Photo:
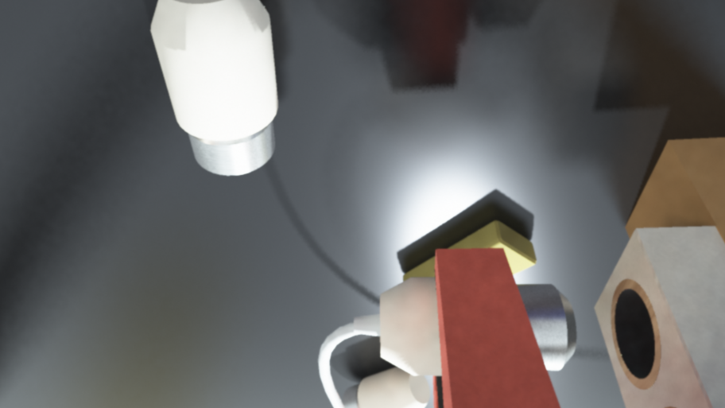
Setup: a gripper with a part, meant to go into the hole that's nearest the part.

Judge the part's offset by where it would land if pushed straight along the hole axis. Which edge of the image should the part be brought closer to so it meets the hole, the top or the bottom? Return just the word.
bottom

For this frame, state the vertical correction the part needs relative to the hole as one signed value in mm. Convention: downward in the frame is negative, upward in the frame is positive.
-1 mm
